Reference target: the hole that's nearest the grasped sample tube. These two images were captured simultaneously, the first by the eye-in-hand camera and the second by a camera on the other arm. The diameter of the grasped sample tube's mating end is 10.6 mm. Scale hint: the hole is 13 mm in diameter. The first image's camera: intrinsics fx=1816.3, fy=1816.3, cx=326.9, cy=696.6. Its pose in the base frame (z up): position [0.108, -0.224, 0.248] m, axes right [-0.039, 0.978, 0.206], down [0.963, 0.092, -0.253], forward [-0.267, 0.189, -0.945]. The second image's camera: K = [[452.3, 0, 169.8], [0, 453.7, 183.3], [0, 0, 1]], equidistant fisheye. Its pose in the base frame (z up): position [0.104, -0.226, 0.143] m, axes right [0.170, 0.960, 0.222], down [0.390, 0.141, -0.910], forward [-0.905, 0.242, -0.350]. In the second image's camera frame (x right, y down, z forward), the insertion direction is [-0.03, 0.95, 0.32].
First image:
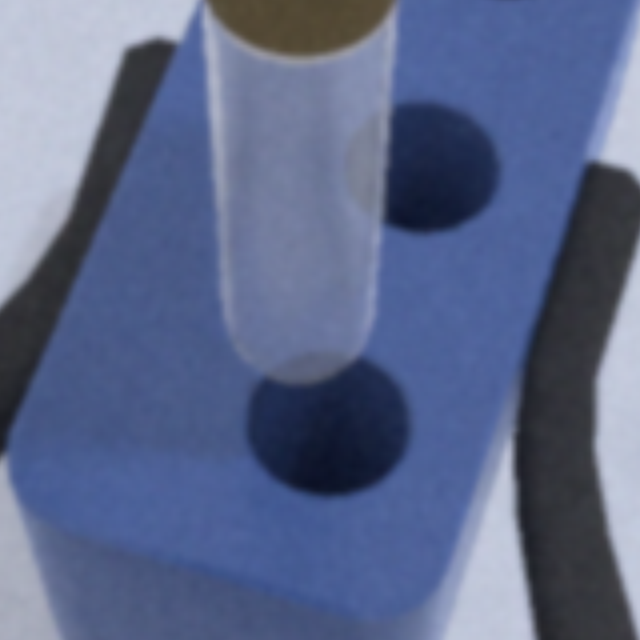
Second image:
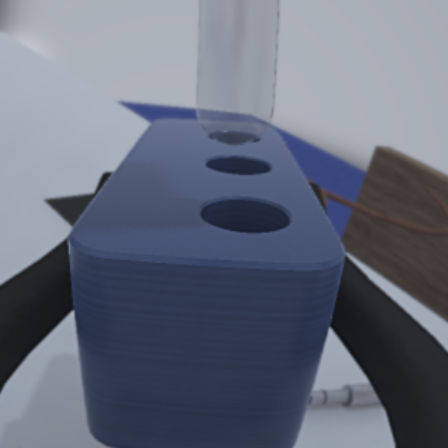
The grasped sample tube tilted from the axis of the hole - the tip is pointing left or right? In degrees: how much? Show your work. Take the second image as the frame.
Tip at [233, 143]
10 mm back along its center line: [236, 70]
If it were straight, that would be at [237, 70]
The difference has a component of 0.3 px left
At about 7.56 px/mm, that's 0.3 / 7.56 = 0.0 mm
Its back end leans asin(0.0 / 10) = 0° that way
Final answer: 0°
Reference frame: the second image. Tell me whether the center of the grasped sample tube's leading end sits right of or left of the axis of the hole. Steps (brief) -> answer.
Tip at [233, 143], hole at [245, 212]
Gap along the axis ≈ 10.0 mm
Pushed straight in, it lands at [228, 212]
Its miss has a component of 17.3 px left
Scale that way ≈ 6.94 px/mm
Offset = 17.3 / 6.94 = 2.5 mm
Final answer: Left
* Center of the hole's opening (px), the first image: [328, 420]
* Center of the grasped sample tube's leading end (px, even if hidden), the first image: [298, 344]
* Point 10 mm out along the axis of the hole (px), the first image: [331, 354]
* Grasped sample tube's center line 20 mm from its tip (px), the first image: [299, 179]
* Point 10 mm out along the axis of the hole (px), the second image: [251, 144]
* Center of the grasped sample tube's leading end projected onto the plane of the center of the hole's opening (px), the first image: [297, 411]
